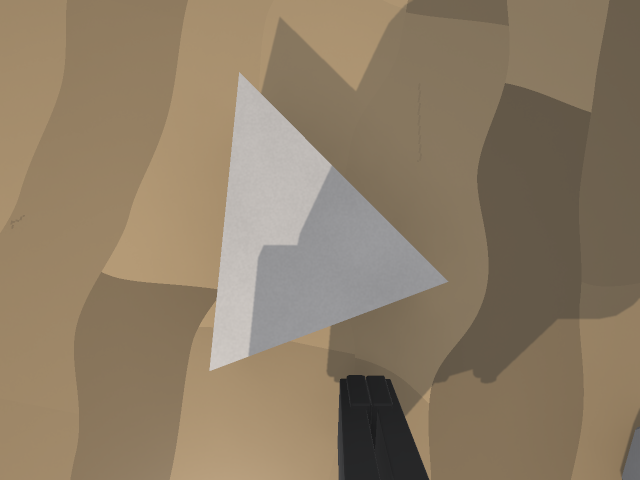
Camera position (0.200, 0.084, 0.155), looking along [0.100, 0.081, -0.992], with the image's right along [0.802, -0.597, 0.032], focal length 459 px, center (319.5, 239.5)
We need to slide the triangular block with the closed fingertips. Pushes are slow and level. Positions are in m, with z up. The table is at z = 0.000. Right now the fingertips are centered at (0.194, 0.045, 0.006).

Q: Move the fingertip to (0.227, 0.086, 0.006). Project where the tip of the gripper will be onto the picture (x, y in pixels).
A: (365, 244)

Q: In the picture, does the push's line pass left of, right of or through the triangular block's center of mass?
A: Right of it

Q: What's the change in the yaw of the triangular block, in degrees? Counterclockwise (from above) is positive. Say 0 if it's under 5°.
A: 40
